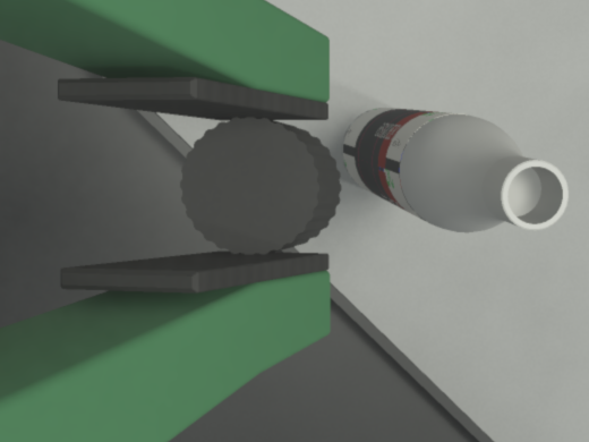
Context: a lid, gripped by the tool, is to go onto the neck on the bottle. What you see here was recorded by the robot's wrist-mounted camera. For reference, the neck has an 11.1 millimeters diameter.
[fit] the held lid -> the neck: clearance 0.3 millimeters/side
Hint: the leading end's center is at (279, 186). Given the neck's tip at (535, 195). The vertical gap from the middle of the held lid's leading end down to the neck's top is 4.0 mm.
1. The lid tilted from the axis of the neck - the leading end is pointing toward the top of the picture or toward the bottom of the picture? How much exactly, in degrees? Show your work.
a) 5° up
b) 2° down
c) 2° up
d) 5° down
Leading end at (279, 186)
10 mm back along its center line: (263, 186)
If it were straight, that would be at (285, 192)
The difference has a component of 6.4 px toward the top of the picture
At about 7.46 px/mm, that's 6.4 / 7.46 = 0.9 mm
Its back end leans asin(0.9 / 10) = 5° that way, so its leading end points toward the bottom of the picture
Final answer: d
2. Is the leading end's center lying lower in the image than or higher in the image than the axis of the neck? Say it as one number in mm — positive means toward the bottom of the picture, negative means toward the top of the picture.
-2.7
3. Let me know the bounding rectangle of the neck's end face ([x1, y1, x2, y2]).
[501, 160, 568, 230]
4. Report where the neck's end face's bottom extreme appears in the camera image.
(535, 230)
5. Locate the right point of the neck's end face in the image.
(569, 194)
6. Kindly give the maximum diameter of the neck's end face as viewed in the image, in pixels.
71
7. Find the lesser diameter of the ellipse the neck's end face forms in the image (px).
67
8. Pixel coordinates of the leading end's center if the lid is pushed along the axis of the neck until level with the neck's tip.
(277, 184)
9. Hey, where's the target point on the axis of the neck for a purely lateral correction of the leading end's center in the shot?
(543, 197)
